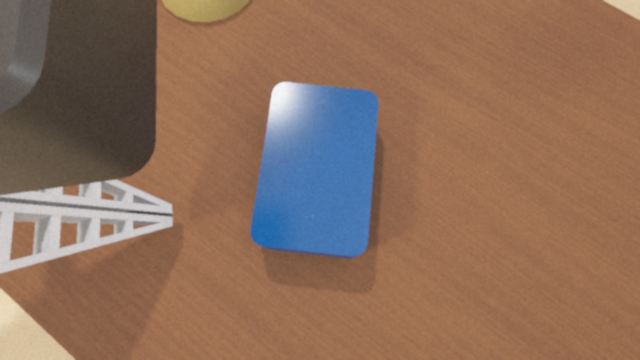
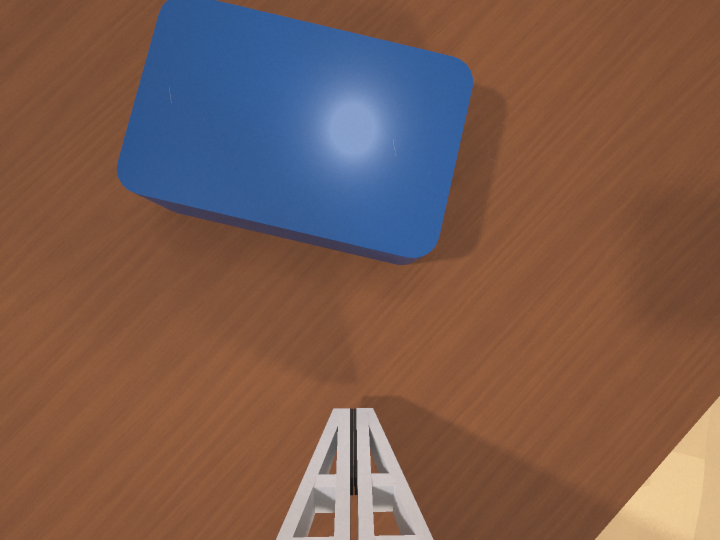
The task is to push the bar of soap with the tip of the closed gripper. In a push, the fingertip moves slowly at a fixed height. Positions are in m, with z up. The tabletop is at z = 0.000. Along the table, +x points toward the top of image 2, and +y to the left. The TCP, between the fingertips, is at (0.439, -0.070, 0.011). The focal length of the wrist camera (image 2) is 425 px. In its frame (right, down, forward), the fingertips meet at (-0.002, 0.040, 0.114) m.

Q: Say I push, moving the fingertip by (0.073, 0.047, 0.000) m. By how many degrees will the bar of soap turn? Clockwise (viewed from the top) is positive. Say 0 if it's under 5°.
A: 23
